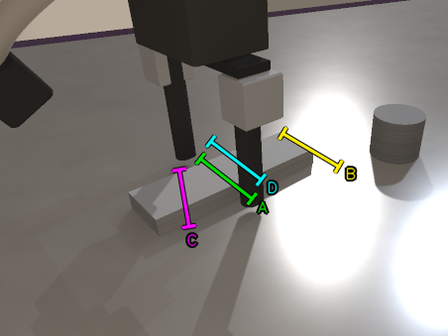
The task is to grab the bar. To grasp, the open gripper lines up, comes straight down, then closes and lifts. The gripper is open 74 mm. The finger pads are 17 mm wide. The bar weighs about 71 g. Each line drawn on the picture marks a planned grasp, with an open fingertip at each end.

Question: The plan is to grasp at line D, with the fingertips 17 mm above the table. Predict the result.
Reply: The fingers miss it, and close on air.
